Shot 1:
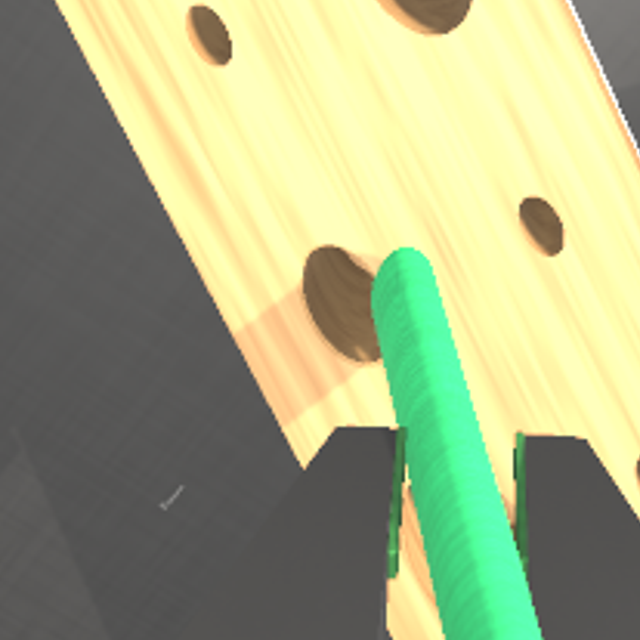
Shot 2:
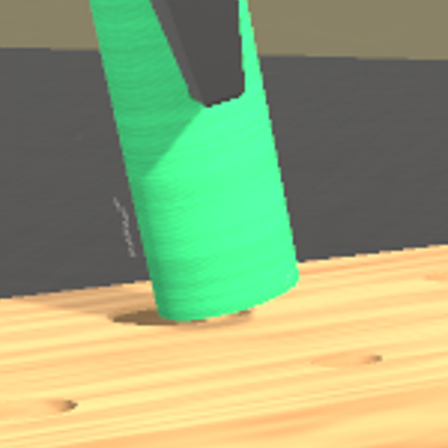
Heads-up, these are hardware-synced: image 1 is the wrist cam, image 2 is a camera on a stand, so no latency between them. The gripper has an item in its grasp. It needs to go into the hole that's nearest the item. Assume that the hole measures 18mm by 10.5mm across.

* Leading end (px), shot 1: (403, 295)
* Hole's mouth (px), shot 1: (347, 306)
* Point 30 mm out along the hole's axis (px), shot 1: (317, 430)
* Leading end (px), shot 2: (228, 294)
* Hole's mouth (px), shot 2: (181, 312)
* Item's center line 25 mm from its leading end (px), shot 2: (186, 90)
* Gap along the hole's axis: 3.6 mm
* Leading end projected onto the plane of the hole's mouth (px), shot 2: (228, 326)
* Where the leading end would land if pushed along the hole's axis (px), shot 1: (405, 283)

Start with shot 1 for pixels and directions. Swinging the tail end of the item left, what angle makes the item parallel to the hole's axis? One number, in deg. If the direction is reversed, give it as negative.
16

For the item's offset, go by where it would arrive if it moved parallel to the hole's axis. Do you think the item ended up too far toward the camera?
Yes

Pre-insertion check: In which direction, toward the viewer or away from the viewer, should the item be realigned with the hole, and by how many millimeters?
Away from the viewer, 4.9 mm

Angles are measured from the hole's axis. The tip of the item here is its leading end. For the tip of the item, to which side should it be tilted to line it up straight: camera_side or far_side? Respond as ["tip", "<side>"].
["tip", "far_side"]

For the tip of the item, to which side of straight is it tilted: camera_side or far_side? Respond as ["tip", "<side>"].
["tip", "camera_side"]

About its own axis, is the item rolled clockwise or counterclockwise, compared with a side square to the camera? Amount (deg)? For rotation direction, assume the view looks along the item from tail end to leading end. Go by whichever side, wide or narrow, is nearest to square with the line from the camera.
Clockwise, 13°

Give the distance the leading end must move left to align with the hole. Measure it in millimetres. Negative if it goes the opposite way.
7.2

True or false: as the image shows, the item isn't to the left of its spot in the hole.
True

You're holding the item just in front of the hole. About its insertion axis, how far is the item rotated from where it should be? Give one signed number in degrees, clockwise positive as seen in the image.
+26°

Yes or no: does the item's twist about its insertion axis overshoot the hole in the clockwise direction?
Yes

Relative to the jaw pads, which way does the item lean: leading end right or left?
Left
